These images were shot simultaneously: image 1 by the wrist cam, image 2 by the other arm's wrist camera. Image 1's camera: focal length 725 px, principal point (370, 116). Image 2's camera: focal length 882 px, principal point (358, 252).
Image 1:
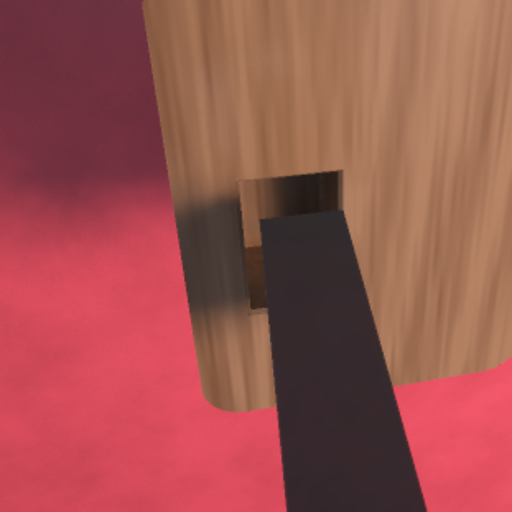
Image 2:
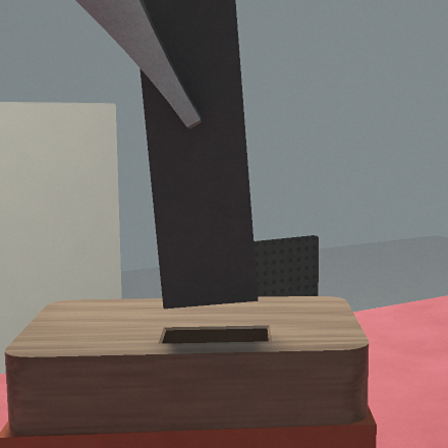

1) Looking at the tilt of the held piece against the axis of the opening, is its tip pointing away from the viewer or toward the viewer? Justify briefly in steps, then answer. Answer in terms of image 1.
If it were straight, the held piece would be seen about 44° from end-on
It's seen about 40° from end-on
Its back end leans 44 - 40 = 4° toward the viewer, so its tip points away from the viewer
So: away

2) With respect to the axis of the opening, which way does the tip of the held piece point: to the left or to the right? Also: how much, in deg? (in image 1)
right, 1°

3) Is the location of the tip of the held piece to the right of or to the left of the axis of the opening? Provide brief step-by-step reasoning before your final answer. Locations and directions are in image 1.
Tip at (305, 279), opening at (292, 246)
Gap along the axis ≈ 12.7 mm
Pushed straight in, it lands at (297, 240)
Its miss has a component of 5.8 px to the right
Scale that way ≈ 4.48 px/mm
Offset = 5.8 / 4.48 = 1.3 mm
So: right

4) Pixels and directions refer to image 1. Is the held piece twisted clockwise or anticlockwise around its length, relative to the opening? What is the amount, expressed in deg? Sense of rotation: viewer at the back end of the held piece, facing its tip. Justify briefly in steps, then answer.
Across its tip, its midline runs from (265, 284) to (344, 274)
Matched to the opening, that would run from (265, 284) to (344, 274)
So it's rolled about 0°
So: 0°

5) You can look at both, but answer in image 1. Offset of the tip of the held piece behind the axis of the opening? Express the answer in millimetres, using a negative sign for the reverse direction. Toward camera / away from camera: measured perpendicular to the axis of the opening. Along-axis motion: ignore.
-1.4

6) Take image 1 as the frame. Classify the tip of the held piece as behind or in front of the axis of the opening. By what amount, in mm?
in front, 1.4 mm
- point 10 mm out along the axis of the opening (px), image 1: (298, 276)
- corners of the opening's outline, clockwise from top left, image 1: (239, 184), (338, 173), (339, 299), (251, 312)
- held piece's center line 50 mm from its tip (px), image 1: (342, 494)
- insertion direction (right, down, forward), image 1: [-0.21, -0.51, 0.84]
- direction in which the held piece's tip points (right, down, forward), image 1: [-0.19, -0.45, 0.87]
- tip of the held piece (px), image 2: (211, 299)
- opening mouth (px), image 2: (216, 334)
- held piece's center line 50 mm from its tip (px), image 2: (199, 161)
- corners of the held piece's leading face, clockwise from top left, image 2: (166, 297), (256, 290), (258, 301), (163, 309)
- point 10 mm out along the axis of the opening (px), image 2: (216, 307)
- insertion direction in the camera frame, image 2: [-0.01, 0.99, 0.17]
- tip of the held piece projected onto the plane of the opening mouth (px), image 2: (212, 333)
